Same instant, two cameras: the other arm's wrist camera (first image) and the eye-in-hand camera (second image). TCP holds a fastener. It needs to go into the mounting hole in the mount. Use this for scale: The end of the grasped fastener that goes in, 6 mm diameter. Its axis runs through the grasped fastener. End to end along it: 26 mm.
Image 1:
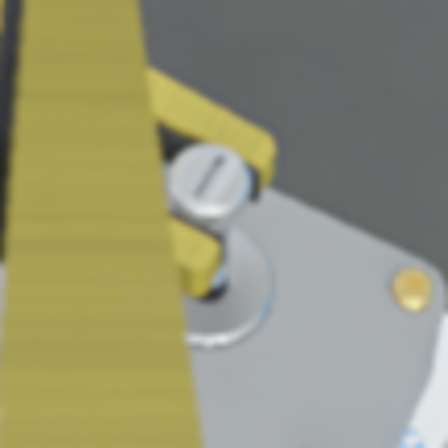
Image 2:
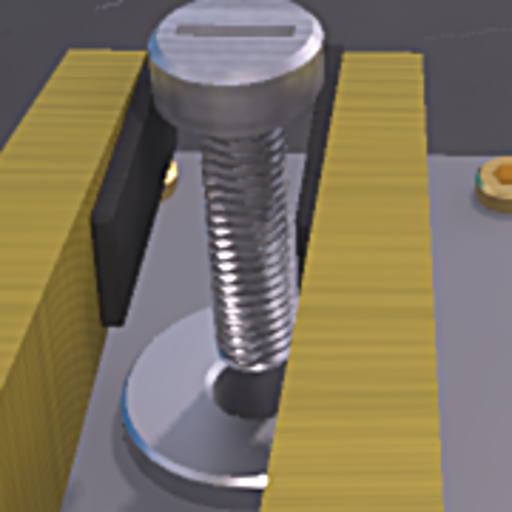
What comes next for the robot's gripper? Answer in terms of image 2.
It's lined up and straight, so guide it straight in.
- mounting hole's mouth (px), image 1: (207, 279)
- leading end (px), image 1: (209, 270)
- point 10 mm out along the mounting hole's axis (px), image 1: (207, 246)
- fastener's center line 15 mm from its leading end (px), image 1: (209, 218)
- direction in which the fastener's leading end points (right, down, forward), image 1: [0.04, 0.69, 0.72]
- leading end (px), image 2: (257, 346)
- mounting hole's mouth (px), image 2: (260, 380)
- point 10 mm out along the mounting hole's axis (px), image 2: (253, 269)
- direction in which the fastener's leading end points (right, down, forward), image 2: [0.00, 0.90, 0.43]
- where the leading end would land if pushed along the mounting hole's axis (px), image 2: (259, 377)
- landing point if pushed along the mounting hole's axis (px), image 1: (209, 279)
